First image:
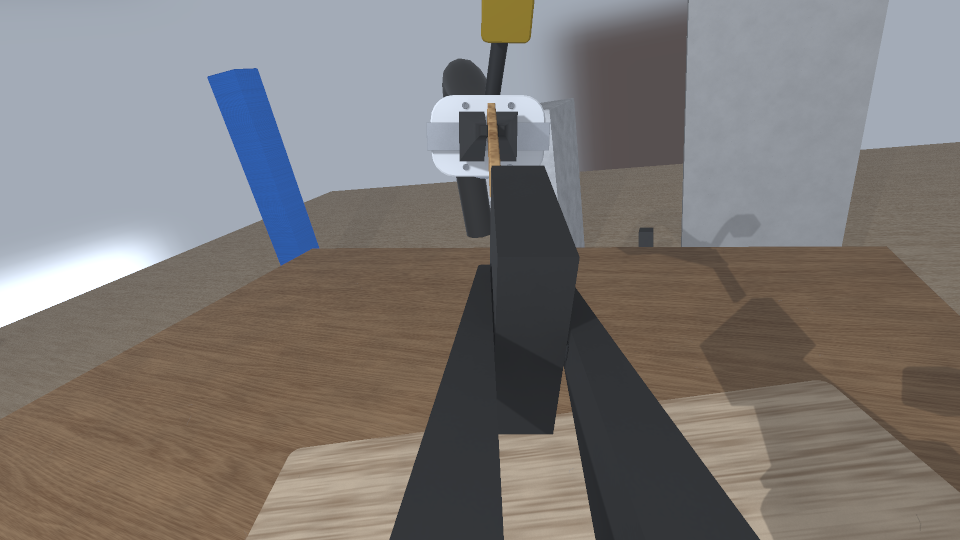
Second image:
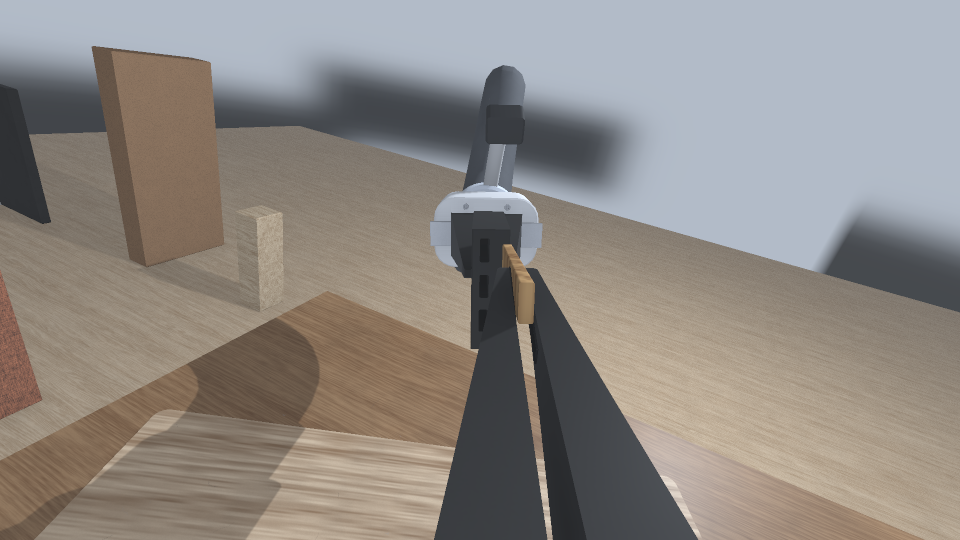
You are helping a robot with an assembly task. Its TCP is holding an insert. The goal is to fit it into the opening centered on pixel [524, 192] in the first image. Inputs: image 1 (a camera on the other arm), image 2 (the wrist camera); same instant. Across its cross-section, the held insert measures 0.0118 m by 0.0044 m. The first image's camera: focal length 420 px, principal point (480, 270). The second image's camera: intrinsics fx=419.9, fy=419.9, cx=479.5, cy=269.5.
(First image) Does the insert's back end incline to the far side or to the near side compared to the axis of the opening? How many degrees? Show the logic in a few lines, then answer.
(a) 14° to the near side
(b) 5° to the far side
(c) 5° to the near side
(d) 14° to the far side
Tip at (495, 184)
50 mm back along its center line: (492, 136)
If it were straight, that would be at (492, 146)
The difference has a component of 9.4 px to the near side
At about 2.05 px/mm, that's 9.4 / 2.05 = 4.6 mm
Its back end leans asin(4.6 / 50) = 5° that way, so its tip points to the far side
Final answer: c

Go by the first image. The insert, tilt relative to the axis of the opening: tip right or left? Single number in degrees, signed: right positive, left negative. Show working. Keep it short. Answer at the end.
Tip at (495, 184)
50 mm back along its center line: (492, 136)
If it were straight, that would be at (492, 146)
The difference has a component of 1.9 px right
At about 2.05 px/mm, that's 1.9 / 2.05 = 0.9 mm
Its back end leans asin(0.9 / 50) = 1° that way, so its tip points left
Final answer: -1

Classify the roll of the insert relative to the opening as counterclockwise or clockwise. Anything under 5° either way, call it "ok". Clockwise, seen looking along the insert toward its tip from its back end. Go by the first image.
ok
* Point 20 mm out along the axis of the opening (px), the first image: (519, 173)
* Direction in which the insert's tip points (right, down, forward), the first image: [0.00, 0.62, -0.79]
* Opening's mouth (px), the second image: (484, 250)
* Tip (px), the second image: (506, 256)
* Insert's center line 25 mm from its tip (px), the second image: (510, 265)
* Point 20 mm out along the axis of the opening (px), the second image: (485, 260)
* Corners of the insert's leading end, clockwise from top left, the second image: (502, 244), (511, 244), (511, 269), (501, 269)
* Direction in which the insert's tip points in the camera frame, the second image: [0.00, -0.18, 0.98]
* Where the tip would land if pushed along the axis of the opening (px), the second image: (505, 251)
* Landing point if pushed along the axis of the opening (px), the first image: (496, 193)
